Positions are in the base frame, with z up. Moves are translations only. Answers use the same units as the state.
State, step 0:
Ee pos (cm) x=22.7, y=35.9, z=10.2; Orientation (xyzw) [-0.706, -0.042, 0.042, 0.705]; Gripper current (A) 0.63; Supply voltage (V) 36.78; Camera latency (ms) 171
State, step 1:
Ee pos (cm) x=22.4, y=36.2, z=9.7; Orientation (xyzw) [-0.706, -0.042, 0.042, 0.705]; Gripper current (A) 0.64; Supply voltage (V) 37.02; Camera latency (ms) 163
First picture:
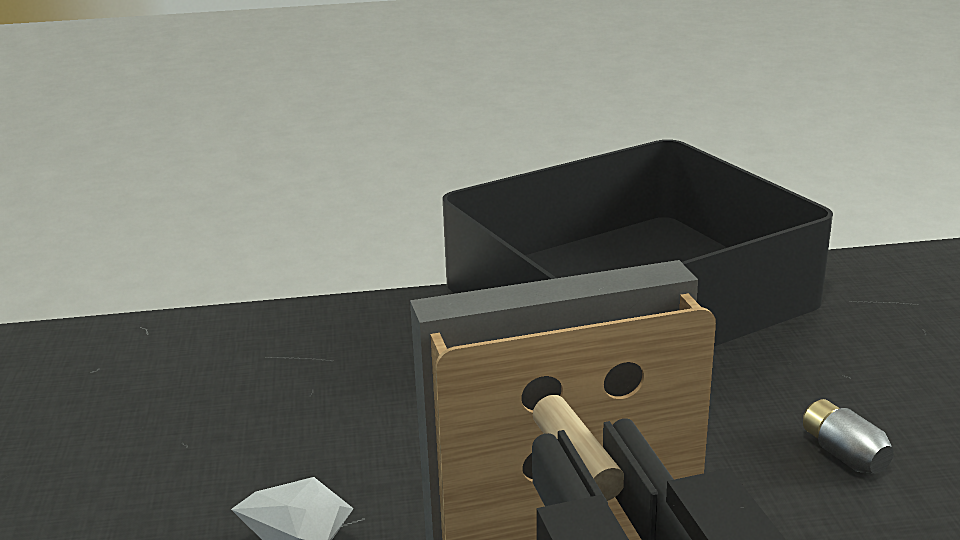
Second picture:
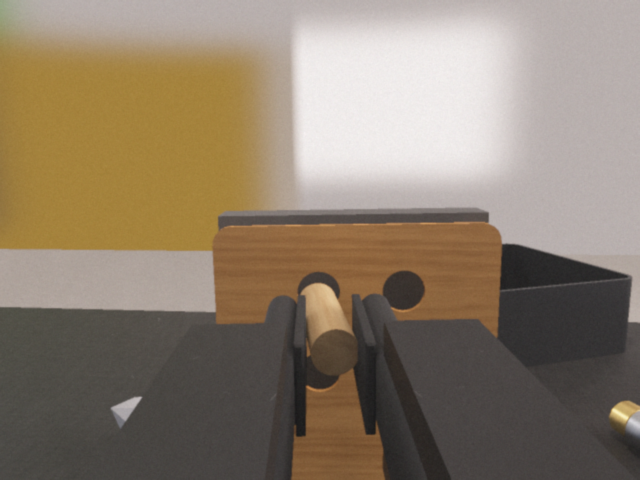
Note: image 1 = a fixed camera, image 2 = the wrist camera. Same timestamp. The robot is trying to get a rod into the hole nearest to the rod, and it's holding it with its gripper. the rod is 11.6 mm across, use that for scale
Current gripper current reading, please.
0.64 A
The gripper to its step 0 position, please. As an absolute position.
x=22.7, y=35.9, z=10.2
